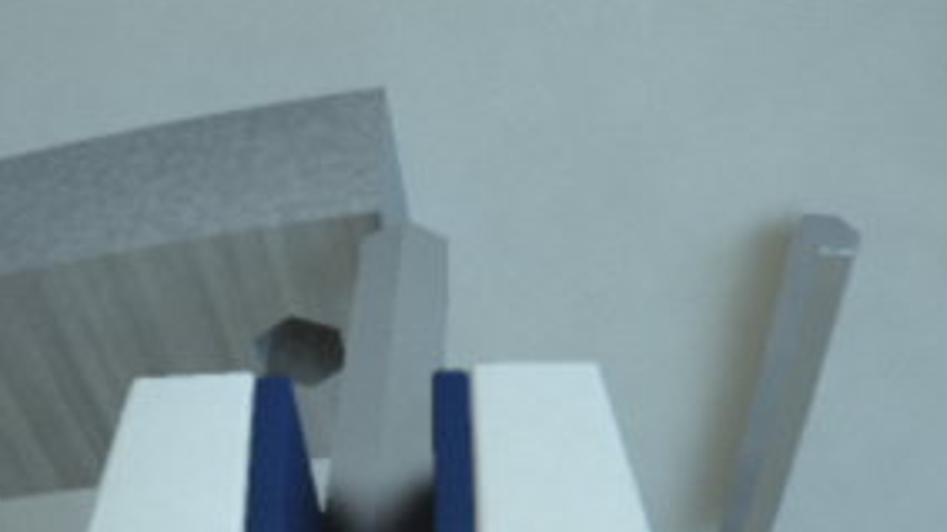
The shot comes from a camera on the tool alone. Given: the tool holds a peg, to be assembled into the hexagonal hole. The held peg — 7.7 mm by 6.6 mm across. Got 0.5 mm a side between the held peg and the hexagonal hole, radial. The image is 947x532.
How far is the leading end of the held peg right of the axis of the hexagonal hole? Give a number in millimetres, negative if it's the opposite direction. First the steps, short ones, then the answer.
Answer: Leading end at (406, 257), hexagonal hole at (301, 352)
Gap along the axis ≈ 2.8 mm
Pushed straight in, it lands at (406, 236)
Its miss has a component of 98.2 px right
Scale that way ≈ 11.83 px/mm
Offset = 98.2 / 11.83 = 8.3 mm
=> 8.3

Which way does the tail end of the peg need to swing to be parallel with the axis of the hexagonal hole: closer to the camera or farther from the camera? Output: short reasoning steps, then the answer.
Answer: Leading end at (406, 257)
20 mm back along its center line: (390, 429)
If it were straight, that would be at (406, 440)
The difference has a component of 9.9 px closer to the camera
At about 10.43 px/mm, that's 9.9 / 10.43 = 0.9 mm
Its tail end leans asin(0.9 / 20) = 3° that way, so its leading end points farther from the camera
=> Farther

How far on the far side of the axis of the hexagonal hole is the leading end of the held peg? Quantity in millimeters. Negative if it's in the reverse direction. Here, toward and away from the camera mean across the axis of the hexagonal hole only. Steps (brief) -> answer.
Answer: Leading end at (406, 257), hexagonal hole at (301, 352)
Gap along the axis ≈ 2.8 mm
Pushed straight in, it lands at (406, 236)
Its miss has a component of 121.1 px closer to the camera
Scale that way ≈ 9.07 px/mm
Offset = 121.1 / 9.07 = 13.4 mm
=> -13.4

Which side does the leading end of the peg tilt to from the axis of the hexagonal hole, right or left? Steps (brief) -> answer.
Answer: Leading end at (406, 257)
20 mm back along its center line: (390, 429)
If it were straight, that would be at (406, 440)
The difference has a component of 17.3 px left
At about 15.08 px/mm, that's 17.3 / 15.08 = 1.1 mm
Its tail end leans asin(1.1 / 20) = 3° that way, so its leading end points right
=> Right

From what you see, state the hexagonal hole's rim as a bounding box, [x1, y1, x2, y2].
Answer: [255, 316, 347, 386]

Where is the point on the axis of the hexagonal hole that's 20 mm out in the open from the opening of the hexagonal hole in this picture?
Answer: (286, 528)
